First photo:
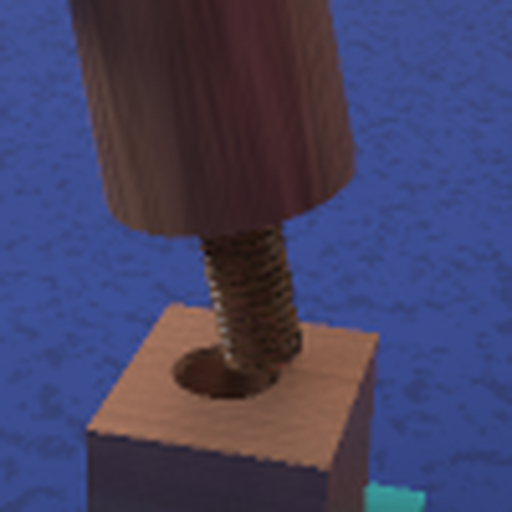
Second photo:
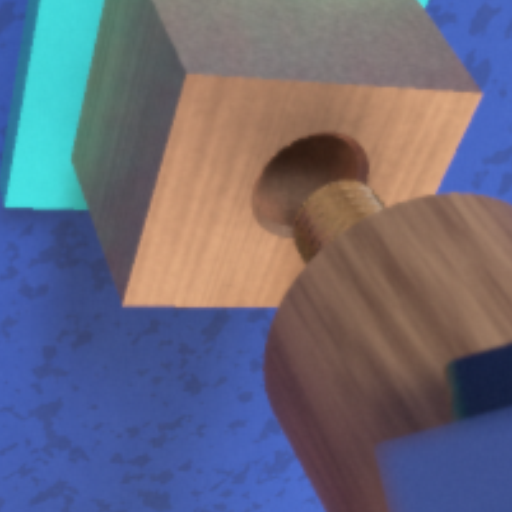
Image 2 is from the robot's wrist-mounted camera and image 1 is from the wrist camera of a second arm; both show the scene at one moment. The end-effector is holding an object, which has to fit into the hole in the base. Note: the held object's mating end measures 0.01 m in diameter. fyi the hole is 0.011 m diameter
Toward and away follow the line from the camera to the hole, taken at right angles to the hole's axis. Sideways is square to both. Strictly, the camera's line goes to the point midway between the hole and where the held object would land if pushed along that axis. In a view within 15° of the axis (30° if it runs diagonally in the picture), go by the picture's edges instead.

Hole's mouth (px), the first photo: (225, 371)
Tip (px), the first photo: (262, 353)
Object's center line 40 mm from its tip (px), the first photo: (206, 40)
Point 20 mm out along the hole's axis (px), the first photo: (230, 216)
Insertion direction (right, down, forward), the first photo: [-0.04, 0.92, 0.40]
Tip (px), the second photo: (336, 222)
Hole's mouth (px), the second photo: (310, 186)
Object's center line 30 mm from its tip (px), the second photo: (439, 380)
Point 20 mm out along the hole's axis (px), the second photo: (377, 316)
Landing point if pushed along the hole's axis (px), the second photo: (333, 216)
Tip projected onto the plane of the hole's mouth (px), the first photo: (262, 360)

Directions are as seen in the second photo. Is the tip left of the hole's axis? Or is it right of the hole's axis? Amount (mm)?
Right, 0.7 mm

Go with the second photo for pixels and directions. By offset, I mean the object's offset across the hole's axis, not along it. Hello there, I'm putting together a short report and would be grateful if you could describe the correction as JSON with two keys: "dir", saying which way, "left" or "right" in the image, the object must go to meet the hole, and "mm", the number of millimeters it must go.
{"dir": "left", "mm": 0.7}

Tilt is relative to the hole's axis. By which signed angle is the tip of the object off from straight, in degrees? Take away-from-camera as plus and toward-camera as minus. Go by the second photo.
+11°

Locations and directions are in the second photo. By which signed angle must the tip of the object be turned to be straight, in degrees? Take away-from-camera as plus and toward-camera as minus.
-11°

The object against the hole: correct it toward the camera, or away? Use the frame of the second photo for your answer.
toward the camera

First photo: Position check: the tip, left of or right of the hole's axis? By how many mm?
Right, 4.3 mm
